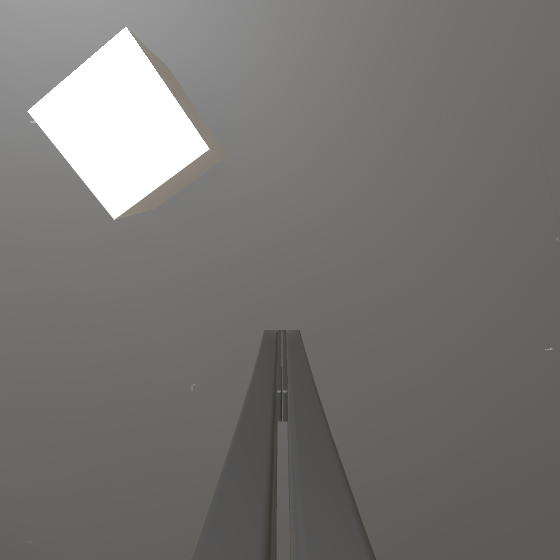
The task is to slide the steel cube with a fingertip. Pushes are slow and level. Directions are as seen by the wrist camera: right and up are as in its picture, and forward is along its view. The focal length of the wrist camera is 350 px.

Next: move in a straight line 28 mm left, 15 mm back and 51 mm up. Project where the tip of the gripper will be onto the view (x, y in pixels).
(170, 145)

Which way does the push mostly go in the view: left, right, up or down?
up

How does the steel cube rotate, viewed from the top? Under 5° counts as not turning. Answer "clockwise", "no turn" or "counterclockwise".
counterclockwise

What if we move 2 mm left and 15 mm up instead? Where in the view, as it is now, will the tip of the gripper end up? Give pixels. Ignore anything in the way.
(275, 288)
